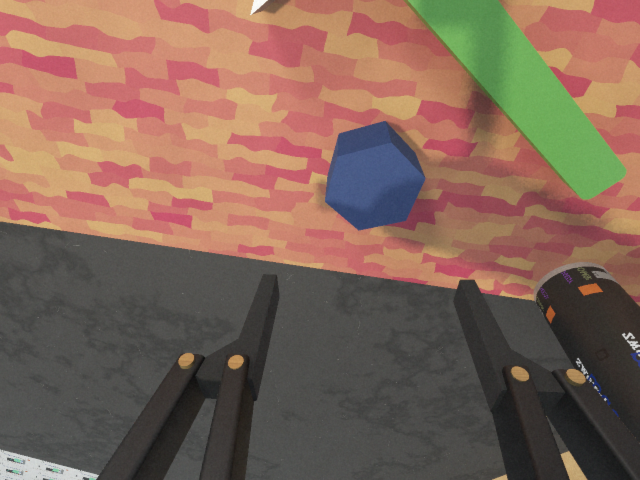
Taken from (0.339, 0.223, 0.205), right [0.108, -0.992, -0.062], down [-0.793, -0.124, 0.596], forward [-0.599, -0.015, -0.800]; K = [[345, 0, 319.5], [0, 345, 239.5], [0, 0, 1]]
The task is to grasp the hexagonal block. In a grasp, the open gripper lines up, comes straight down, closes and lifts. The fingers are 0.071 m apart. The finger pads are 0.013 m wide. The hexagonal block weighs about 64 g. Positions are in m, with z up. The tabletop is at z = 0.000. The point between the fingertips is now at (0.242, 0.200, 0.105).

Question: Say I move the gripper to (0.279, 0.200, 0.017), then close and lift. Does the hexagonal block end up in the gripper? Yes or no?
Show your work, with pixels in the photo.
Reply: Open fingertips: (306, 124) and (438, 124)
Their height above the table: 0.017 m
Way in: clear.
The fingers overlap it by 0.018 m from their tips.
They only catch its edge, so the first finger pushes it aside.
Answer: No

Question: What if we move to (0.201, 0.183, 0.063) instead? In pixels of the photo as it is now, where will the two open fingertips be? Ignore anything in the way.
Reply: (316, 290) and (442, 293)

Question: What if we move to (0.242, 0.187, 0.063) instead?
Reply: (317, 231) and (460, 233)

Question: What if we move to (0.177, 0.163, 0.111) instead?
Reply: (344, 394) and (488, 401)

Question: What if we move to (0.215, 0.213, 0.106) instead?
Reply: (248, 326) and (407, 332)
